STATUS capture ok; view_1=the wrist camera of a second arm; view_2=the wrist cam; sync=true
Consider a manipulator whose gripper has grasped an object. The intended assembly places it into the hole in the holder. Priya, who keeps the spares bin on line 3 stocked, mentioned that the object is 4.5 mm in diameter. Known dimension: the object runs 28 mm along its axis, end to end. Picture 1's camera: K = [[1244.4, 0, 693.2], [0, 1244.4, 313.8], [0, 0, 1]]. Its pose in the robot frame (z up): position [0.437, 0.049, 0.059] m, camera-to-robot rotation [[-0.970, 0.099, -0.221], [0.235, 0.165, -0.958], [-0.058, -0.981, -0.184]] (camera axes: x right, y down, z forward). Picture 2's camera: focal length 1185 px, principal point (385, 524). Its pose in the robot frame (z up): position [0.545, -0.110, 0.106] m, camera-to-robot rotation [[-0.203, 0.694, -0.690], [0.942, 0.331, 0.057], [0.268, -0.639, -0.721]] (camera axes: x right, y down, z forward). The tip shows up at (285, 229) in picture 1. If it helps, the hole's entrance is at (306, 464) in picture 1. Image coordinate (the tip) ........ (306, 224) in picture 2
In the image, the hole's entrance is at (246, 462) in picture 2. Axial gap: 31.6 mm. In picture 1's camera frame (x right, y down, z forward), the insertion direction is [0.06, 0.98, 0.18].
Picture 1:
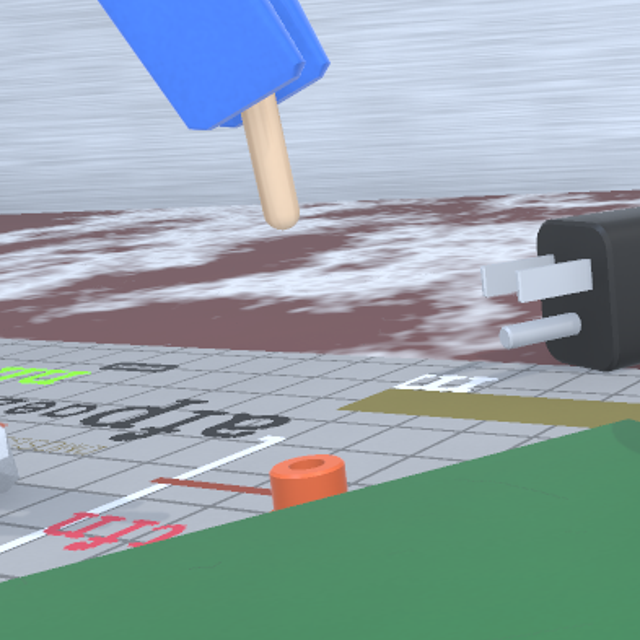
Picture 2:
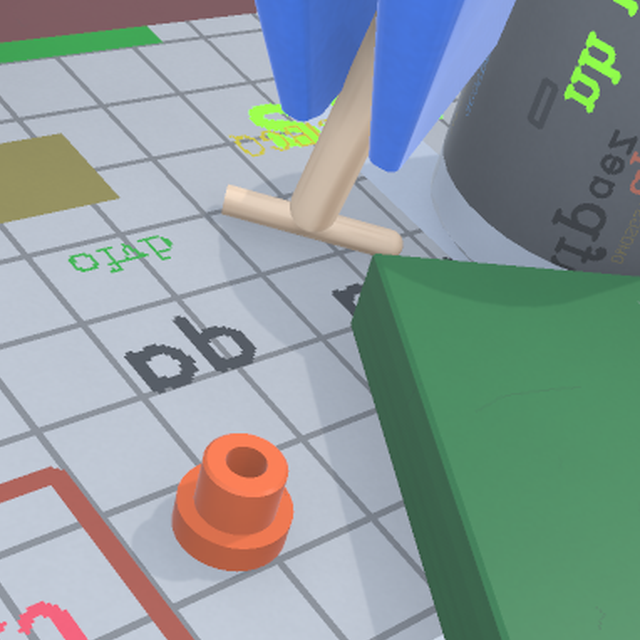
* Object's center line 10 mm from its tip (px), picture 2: (345, 141)

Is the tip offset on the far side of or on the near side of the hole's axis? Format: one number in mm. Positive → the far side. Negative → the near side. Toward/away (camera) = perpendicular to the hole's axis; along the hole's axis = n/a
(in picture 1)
+0.4

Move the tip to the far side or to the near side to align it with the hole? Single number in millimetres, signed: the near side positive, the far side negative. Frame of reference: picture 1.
+0.4
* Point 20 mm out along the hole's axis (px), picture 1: (289, 317)

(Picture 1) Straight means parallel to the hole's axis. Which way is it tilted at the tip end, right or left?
right

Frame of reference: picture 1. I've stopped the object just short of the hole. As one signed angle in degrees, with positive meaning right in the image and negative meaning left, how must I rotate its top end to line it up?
5°

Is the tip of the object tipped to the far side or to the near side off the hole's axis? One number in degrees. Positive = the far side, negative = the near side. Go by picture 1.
+8
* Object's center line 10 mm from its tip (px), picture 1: (268, 153)
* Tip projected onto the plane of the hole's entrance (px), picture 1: (313, 462)
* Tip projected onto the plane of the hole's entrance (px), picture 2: (244, 456)

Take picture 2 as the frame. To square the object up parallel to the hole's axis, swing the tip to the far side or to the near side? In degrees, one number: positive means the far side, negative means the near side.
-5
